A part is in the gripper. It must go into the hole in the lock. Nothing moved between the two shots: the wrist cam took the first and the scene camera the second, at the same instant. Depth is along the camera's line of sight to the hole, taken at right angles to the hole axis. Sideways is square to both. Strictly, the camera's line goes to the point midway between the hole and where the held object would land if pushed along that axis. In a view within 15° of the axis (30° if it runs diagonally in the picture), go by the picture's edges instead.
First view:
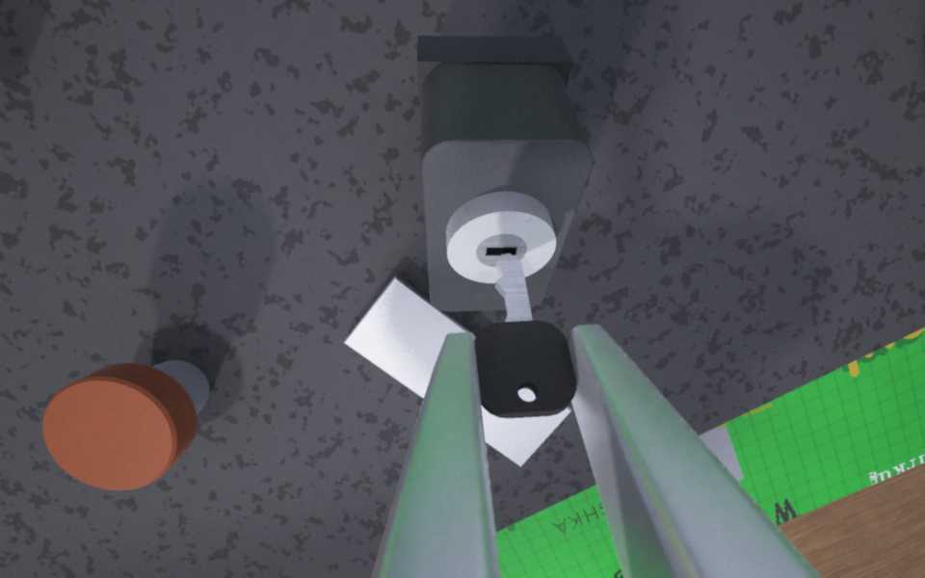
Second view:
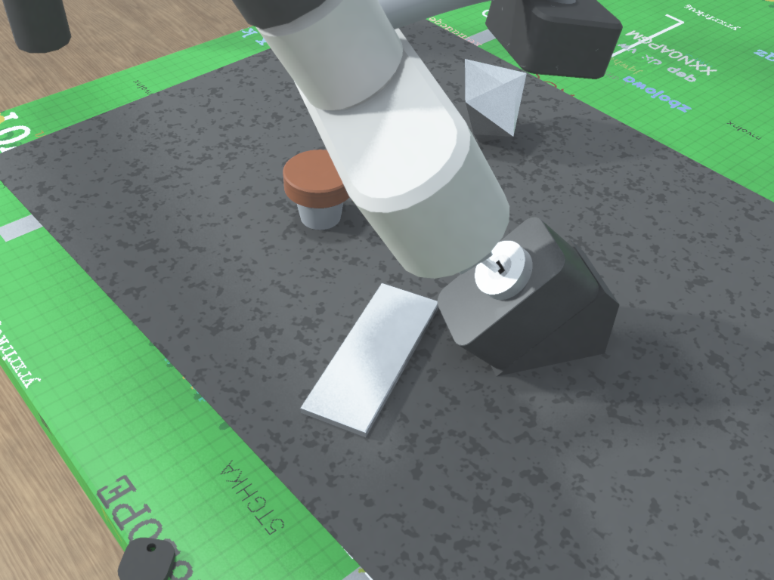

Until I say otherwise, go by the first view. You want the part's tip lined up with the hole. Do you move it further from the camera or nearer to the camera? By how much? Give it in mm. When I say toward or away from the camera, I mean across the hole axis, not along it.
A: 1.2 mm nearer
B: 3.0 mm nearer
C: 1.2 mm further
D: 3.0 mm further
A

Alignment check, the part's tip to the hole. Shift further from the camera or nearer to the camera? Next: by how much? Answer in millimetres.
1.2 mm nearer

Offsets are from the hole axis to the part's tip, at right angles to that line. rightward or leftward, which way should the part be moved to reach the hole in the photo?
leftward
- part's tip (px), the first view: (505, 257)
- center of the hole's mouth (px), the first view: (501, 251)
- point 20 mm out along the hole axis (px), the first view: (511, 317)
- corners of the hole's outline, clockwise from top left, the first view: (486, 247), (517, 246), (515, 255), (485, 255)
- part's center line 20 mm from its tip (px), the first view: (515, 323)
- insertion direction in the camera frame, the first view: [-0.05, -0.82, 0.57]
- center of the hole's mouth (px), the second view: (499, 267)
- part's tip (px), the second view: (497, 268)
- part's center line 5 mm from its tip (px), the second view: (491, 264)
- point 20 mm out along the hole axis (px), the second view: (475, 249)
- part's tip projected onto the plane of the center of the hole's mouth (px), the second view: (498, 270)
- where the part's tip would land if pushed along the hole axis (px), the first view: (505, 253)

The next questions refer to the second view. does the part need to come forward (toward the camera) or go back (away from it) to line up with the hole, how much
back, 0.8 mm
